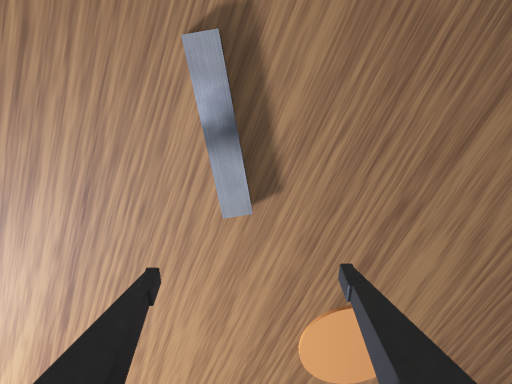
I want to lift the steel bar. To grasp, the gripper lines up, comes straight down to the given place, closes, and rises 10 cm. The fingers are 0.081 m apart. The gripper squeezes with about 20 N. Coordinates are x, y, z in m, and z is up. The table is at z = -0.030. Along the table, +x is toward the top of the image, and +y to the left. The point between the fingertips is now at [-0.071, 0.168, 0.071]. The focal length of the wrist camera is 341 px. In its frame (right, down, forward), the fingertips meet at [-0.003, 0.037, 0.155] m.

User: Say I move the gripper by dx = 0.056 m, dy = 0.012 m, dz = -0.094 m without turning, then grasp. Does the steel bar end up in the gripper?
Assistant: Yes.

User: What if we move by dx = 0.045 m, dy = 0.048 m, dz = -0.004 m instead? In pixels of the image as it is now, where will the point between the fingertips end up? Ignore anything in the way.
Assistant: [131, 180]

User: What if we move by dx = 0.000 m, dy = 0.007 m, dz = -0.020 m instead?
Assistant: [236, 248]

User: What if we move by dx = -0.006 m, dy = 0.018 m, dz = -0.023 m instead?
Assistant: [215, 255]

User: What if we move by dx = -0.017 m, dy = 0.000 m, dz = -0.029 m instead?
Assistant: [249, 264]
